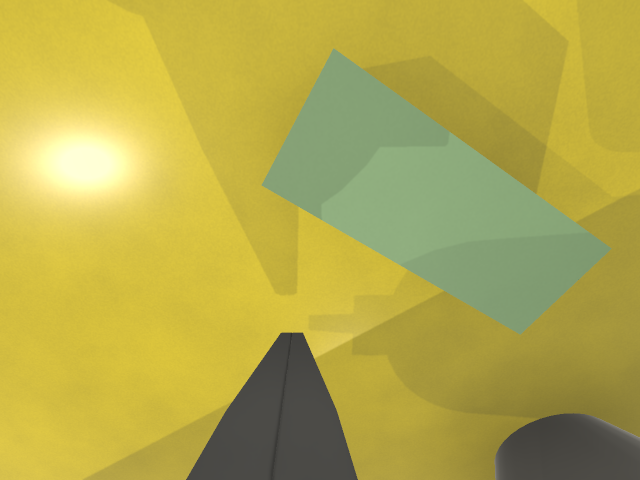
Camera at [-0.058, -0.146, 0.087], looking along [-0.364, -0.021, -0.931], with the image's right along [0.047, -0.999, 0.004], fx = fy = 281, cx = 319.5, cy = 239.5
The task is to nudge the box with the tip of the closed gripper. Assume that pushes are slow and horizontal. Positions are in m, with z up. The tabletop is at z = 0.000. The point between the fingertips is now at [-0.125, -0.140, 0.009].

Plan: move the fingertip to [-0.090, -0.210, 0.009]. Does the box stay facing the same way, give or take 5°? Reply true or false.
false
